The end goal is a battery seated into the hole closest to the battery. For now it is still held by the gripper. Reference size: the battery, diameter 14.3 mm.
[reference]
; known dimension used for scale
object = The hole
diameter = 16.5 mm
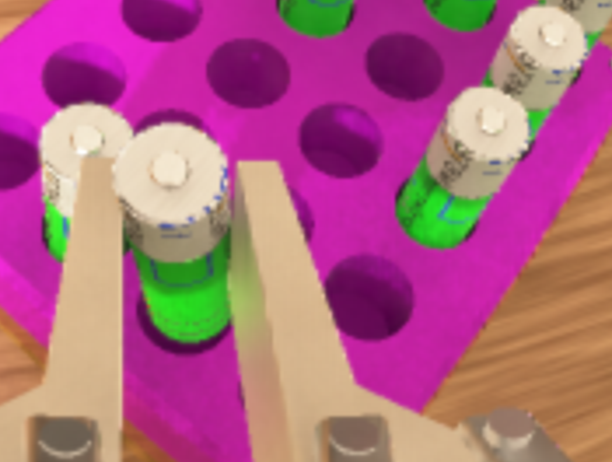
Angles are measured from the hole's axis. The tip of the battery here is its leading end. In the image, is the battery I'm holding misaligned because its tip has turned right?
Yes
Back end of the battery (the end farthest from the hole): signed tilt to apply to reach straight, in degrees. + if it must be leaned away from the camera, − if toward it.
3°
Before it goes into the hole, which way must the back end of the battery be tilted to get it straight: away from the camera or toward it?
The back end must be tilted 3° away from the camera.
